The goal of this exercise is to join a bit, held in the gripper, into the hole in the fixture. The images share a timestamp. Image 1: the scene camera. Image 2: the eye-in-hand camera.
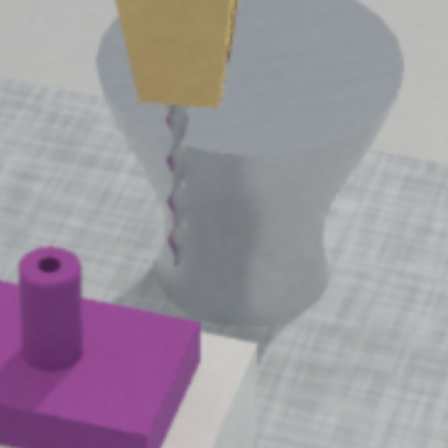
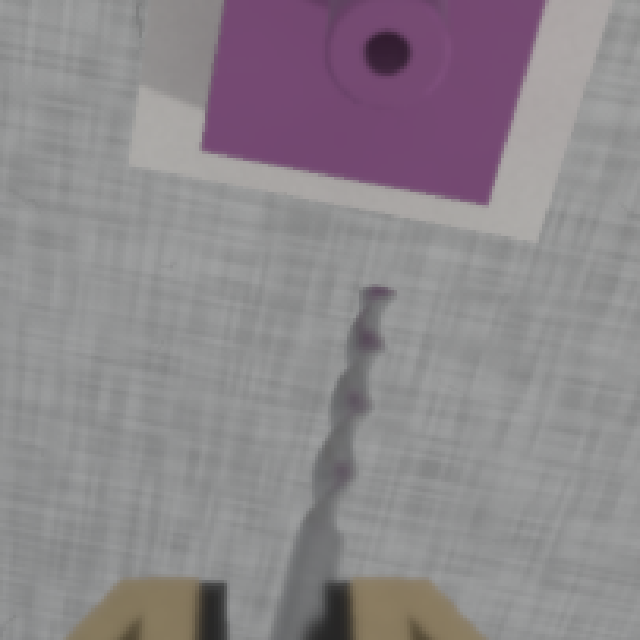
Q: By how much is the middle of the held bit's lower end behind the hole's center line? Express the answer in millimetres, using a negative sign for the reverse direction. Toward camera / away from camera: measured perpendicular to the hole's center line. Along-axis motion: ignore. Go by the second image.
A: 19

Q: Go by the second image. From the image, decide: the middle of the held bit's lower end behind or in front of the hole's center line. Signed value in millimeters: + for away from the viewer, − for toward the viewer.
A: 19

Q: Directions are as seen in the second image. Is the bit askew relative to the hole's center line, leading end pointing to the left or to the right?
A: right
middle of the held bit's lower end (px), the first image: (177, 259)
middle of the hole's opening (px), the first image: (49, 264)
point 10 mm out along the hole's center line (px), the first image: (47, 211)
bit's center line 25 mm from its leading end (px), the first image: (176, 131)
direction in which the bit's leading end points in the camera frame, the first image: [0.02, 0.62, 0.79]
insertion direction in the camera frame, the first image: [0.01, 0.70, 0.72]
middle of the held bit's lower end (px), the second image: (378, 293)
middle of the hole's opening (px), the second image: (386, 53)
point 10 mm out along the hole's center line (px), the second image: (385, 108)
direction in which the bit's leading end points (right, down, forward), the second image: [0.21, -0.51, 0.84]
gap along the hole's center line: 3 mm
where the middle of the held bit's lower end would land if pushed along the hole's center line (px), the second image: (379, 274)
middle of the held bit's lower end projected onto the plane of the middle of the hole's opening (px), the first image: (177, 275)

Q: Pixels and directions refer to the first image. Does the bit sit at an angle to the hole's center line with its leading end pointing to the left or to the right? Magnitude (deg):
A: right, 1°

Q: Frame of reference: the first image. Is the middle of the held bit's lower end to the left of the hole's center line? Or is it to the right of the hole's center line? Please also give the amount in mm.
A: right, 19 mm

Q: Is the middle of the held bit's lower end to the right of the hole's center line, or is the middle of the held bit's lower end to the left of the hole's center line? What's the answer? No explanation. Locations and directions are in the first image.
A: right
